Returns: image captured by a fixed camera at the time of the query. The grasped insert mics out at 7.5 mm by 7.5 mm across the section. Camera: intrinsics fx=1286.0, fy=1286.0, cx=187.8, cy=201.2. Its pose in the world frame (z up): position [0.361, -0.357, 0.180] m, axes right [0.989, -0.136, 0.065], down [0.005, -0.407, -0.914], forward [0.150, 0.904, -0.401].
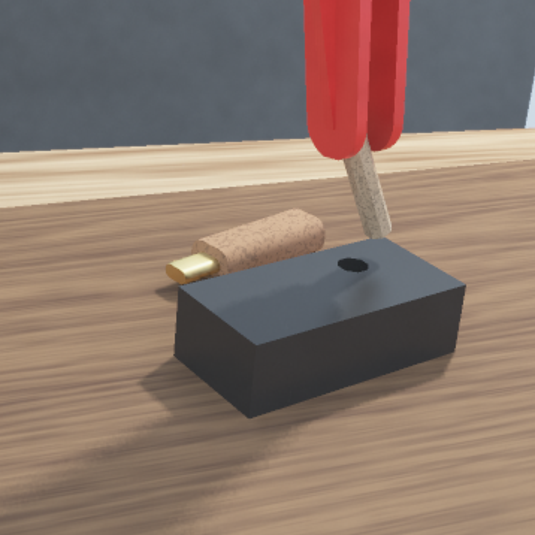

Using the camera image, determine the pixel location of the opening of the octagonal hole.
(353, 265)
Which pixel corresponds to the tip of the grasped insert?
(378, 230)
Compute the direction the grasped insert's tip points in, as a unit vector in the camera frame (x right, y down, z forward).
[0.30, 0.73, 0.61]
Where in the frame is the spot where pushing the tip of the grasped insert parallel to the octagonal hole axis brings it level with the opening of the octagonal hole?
(374, 255)
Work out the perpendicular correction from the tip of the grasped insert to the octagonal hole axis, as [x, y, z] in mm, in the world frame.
[-8.0, -5.9, 0.0]
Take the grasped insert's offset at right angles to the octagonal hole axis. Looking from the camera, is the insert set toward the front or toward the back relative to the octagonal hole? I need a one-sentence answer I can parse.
It is set toward the back.
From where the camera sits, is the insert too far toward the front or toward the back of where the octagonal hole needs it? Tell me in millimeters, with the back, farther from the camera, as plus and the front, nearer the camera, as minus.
+8.1 mm
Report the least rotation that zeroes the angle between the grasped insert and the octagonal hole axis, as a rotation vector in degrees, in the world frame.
[-13, 23, 0]
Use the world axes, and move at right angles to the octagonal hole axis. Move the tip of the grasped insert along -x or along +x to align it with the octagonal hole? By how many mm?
-x, 8.0 mm
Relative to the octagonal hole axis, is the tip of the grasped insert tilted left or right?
right
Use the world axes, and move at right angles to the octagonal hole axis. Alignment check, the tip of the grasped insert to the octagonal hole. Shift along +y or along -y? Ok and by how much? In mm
-y, 5.9 mm
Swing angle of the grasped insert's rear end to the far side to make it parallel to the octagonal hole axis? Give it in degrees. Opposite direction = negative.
19.9
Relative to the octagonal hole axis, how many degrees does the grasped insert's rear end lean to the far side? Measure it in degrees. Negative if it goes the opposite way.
-19.9
